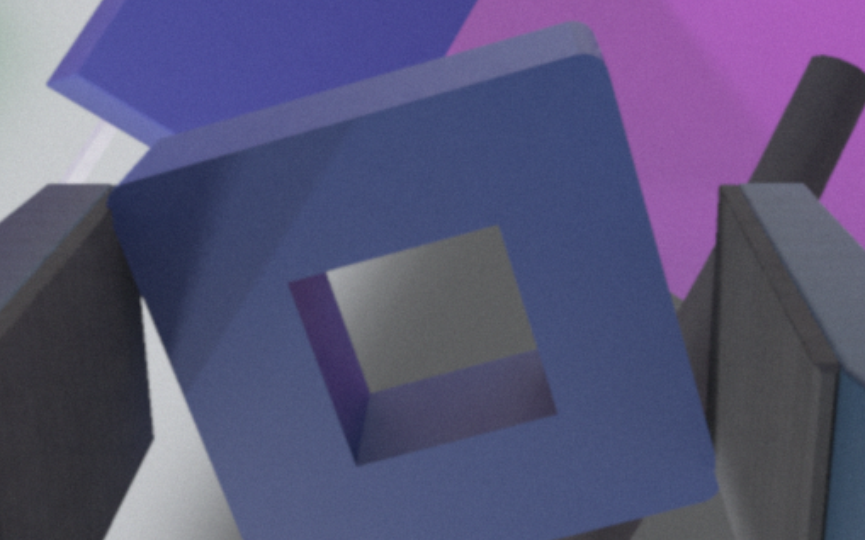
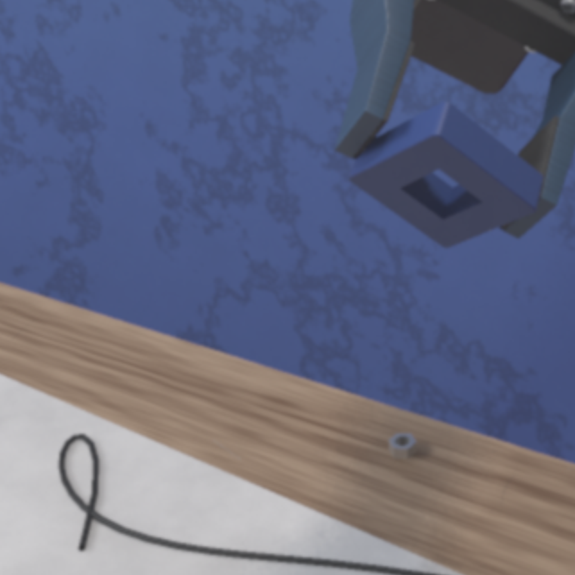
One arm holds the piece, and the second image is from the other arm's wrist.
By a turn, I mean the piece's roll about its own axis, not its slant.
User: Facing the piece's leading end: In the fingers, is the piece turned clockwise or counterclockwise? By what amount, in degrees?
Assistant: clockwise, 16°
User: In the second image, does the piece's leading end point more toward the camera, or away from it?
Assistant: toward
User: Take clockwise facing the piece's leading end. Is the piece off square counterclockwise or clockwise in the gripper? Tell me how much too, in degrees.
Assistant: clockwise, 16°
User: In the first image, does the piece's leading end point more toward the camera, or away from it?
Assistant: away
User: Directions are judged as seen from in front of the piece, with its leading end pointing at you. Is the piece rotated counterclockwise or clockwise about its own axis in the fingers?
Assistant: clockwise
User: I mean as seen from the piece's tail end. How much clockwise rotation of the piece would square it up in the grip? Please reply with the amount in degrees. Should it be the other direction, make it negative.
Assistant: 16
